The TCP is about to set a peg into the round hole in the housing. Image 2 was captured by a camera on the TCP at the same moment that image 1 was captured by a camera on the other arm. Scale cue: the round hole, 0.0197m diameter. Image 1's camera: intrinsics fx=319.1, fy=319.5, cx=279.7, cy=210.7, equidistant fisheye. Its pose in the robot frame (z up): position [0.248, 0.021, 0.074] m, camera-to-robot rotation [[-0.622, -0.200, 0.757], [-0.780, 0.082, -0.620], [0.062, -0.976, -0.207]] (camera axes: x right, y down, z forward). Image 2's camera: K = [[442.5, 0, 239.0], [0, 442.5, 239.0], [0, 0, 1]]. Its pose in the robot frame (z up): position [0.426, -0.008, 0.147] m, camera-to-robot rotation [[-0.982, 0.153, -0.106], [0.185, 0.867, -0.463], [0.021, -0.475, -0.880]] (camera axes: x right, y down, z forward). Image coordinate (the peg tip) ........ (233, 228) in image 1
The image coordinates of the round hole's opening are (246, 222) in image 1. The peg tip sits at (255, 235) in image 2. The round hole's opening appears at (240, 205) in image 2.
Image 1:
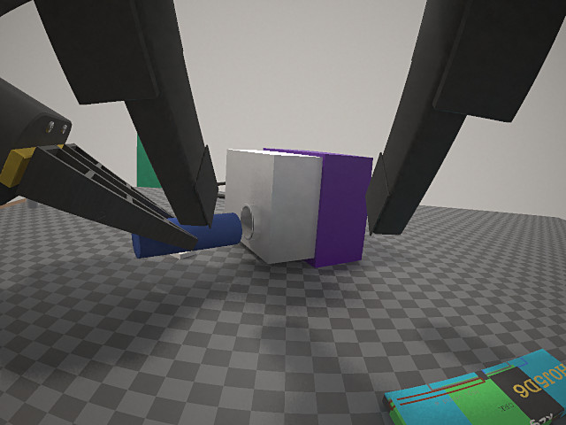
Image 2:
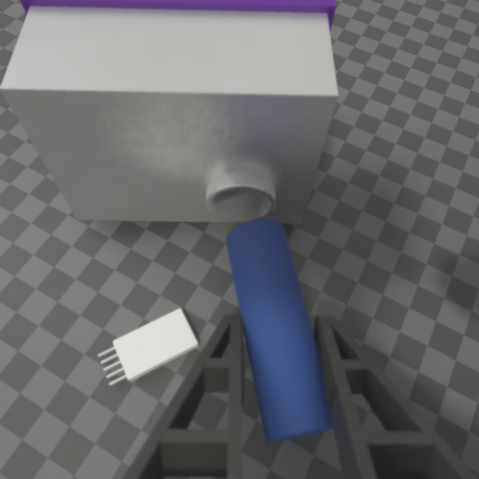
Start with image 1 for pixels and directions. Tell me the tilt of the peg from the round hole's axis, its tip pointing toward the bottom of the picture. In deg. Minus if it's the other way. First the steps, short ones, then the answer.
Tip at (233, 228)
50 mm back along its center line: (152, 238)
If it were straight, that would be at (149, 233)
The difference has a component of 4.2 px toward the bottom of the picture
At about 1.86 px/mm, that's 4.2 / 1.86 = 2.3 mm
Its rear end leans asin(2.3 / 50) = 3° that way, so its tip points toward the top of the picture
Final answer: -3
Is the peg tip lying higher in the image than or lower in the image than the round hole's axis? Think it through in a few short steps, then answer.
Tip at (233, 228), round hole at (246, 222)
Gap along the axis ≈ 9.8 mm
Pushed straight in, it lands at (248, 227)
Its miss has a component of 5.7 px toward the bottom of the picture
Scale that way ≈ 1.63 px/mm
Offset = 5.7 / 1.63 = 3.5 mm
Final answer: Lower
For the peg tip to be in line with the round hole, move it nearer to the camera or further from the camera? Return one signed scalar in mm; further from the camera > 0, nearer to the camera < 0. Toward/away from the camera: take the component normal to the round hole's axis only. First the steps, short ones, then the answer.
Image 1: tip at (233, 228), round hole at (246, 222)
Image 2: tip at (255, 235), round hole at (240, 205)
Let g be the gap along the axis, d the offset away from image 1's camera, and s the offset downward in image 1
s ≈ 3.5 mm
In image 1 it looks 7.7 mm out along the axis: 0.93 g + 0.36 d = 7.7
In image 2 it looks 4.6 mm across the axis (right is positive): -0.97 d + 0.25 s = 4.6
Solving: g = 9.8 mm, d = -3.8 mm
Final answer: 3.8
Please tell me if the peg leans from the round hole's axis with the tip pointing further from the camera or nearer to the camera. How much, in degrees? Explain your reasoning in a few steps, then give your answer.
If it were straight, the peg would be seen about 71° from end-on
It's seen about 60° from end-on
Its rear end leans 71 - 60 = 11° nearer to the camera, so its tip points further from the camera
Final answer: 11 degrees further
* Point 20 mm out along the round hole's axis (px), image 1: (215, 223)
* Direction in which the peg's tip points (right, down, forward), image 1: [0.78, -0.07, 0.62]
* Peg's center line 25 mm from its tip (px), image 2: (272, 308)
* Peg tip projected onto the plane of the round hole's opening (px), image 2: (254, 209)
